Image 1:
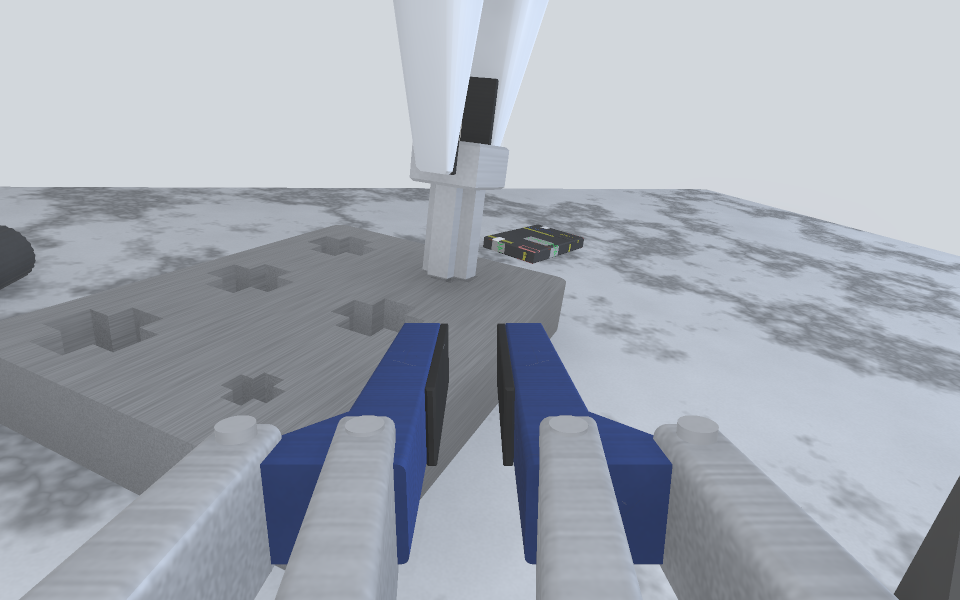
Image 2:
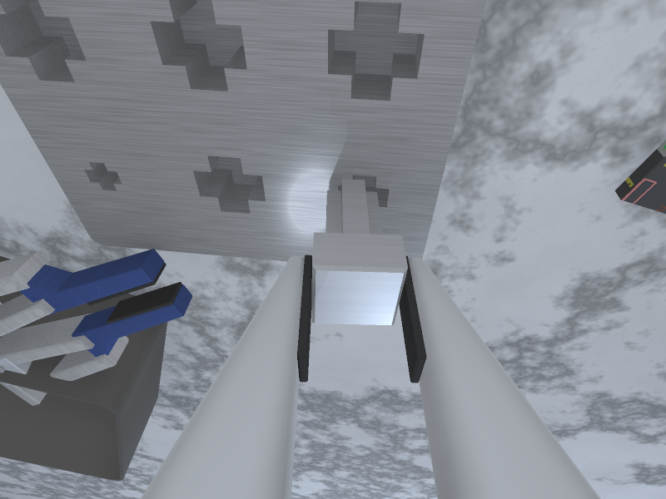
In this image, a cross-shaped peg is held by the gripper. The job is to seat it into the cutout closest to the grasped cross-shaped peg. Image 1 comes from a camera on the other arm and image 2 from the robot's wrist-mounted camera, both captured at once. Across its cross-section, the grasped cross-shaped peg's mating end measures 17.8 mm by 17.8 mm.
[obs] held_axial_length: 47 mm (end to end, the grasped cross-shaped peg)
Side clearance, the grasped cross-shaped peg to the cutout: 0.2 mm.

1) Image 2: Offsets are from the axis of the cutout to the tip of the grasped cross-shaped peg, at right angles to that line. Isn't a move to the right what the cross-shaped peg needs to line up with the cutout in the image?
Yes

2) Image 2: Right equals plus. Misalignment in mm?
-4 mm

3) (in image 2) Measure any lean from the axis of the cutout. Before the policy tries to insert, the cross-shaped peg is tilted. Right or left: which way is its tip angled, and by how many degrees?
Left, 6.0 degrees

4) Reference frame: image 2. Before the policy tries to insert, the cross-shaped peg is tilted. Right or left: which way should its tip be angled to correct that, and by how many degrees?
Right, 6.0 degrees

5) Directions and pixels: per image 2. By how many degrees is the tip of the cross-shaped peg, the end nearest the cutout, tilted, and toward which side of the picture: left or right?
6.0° to the left

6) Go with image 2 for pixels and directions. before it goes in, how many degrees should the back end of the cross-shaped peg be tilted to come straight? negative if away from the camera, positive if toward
-2.4°

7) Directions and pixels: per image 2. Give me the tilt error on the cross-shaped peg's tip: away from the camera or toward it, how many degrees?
Away from the camera, 2.4°

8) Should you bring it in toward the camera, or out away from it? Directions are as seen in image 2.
In toward the camera

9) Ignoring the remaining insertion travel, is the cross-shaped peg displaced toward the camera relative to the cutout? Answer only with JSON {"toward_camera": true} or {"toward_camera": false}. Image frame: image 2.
{"toward_camera": false}
